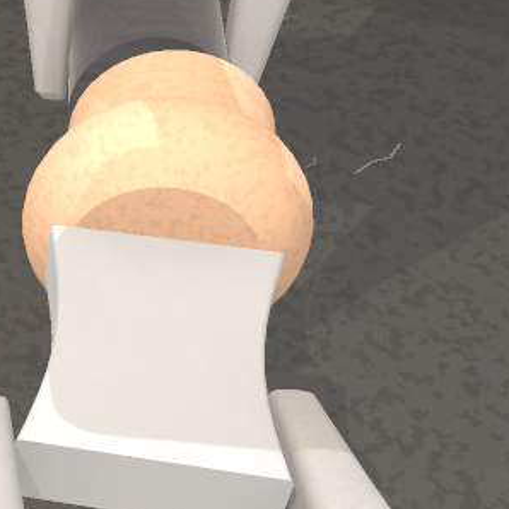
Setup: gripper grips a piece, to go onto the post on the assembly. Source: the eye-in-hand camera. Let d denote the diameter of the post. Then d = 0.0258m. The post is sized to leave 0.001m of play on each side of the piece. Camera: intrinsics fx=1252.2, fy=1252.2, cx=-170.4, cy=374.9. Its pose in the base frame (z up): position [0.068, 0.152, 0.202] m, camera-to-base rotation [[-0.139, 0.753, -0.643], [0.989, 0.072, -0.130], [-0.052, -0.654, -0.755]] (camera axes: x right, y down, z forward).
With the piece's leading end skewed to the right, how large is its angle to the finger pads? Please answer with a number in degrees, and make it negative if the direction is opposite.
+14

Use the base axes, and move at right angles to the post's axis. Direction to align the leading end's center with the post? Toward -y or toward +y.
-y

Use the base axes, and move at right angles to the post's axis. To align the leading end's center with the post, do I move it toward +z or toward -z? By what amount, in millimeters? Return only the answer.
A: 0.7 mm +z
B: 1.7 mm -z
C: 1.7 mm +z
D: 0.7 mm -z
C

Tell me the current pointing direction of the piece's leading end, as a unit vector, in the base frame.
[-0.99, 0.08, -0.07]

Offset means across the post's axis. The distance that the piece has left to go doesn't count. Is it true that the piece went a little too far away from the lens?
Yes

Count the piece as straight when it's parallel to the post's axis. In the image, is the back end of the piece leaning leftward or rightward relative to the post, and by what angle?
Leftward, 5°

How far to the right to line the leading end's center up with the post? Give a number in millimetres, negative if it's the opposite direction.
-2.6

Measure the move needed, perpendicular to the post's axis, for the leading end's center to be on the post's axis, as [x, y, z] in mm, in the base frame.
[-0.1, -3.0, 1.7]

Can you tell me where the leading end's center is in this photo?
(169, 138)

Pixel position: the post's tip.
(149, 110)

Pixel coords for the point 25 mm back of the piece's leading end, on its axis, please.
(162, 237)

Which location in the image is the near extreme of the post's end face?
(144, 38)

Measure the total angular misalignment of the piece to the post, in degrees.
5
